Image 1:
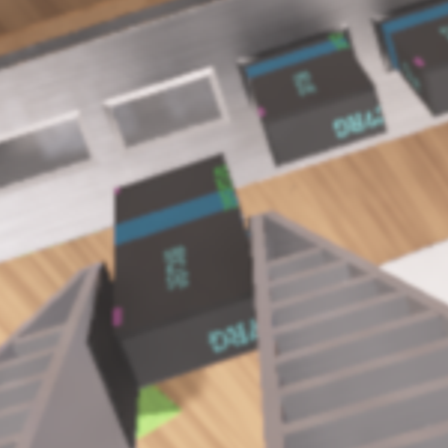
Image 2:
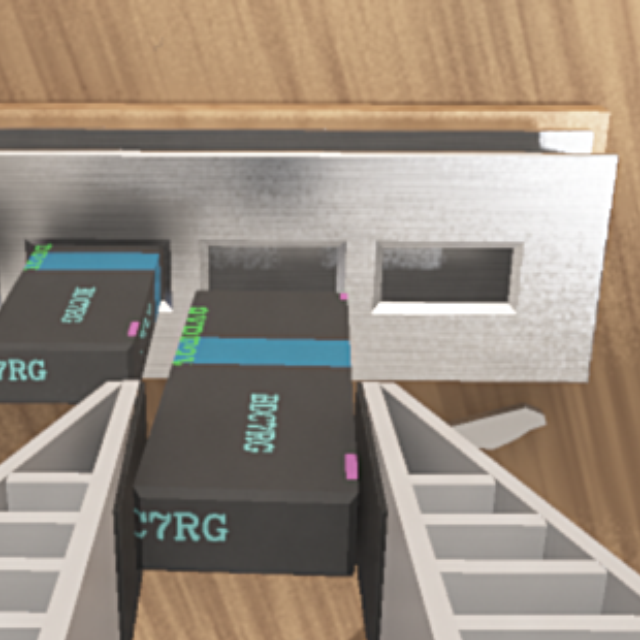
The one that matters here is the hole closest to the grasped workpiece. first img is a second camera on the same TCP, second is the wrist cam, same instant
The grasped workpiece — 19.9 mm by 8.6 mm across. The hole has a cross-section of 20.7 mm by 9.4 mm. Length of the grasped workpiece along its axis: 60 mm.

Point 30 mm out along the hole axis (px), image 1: (166, 156)
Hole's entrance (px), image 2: (272, 276)

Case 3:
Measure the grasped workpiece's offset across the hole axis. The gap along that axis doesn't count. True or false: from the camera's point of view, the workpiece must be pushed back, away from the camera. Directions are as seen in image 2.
True

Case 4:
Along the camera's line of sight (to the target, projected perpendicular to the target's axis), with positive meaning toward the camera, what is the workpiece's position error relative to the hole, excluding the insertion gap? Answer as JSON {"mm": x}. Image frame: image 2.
{"mm": 5}
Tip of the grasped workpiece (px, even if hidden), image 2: (271, 320)
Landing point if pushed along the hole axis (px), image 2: (272, 245)
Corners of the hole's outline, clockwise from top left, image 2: (207, 247), (338, 248), (336, 305), (208, 304)
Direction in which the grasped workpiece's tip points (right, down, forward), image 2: [0.06, -0.43, 0.90]

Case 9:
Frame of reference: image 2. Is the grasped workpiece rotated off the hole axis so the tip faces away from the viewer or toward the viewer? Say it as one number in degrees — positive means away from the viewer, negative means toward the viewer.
1
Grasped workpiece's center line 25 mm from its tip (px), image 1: (183, 242)

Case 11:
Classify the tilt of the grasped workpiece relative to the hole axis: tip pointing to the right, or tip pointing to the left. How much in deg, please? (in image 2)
2° right

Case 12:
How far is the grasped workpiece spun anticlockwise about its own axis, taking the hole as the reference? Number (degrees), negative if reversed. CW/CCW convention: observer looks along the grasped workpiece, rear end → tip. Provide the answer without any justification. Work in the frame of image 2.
0
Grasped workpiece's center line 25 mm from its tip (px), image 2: (262, 390)
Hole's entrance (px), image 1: (166, 113)
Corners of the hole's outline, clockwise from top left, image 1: (109, 106), (208, 75), (223, 119), (125, 150)
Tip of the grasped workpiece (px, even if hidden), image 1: (176, 190)
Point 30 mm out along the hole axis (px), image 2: (272, 343)
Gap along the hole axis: 35 mm
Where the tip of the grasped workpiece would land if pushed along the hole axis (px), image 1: (175, 136)
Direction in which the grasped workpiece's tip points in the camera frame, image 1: [-0.12, -0.41, 0.91]
